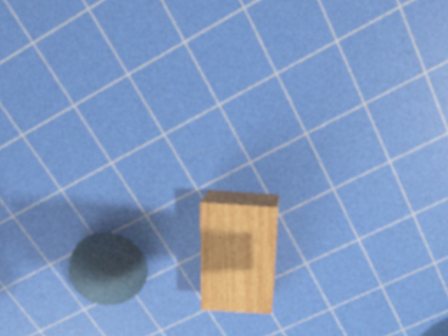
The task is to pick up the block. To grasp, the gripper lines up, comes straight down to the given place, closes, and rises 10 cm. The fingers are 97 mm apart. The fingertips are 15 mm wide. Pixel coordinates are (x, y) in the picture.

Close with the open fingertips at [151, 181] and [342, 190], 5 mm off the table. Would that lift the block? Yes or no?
Yes
